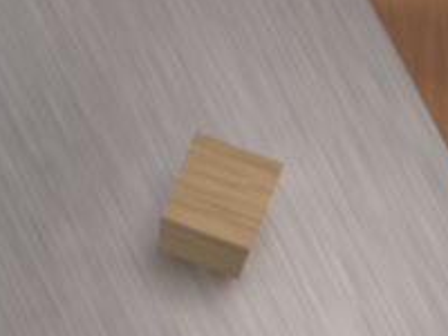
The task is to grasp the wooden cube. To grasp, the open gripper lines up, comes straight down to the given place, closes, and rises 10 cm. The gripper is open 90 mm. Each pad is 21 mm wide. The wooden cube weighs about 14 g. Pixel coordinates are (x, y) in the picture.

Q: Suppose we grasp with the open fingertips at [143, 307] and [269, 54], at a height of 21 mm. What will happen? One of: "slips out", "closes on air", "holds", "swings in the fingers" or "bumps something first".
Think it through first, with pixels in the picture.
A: Way in: clear.
The fingers overlap it by 7 mm from their tips.
Width at the pads: 28 mm
Once gripped, the pads press on it head-on.
Weight: about 14 g
Center of mass: [217, 208], 7 mm horizontally from the middle of where it's gripped
The pads can hold that.
Answer: holds
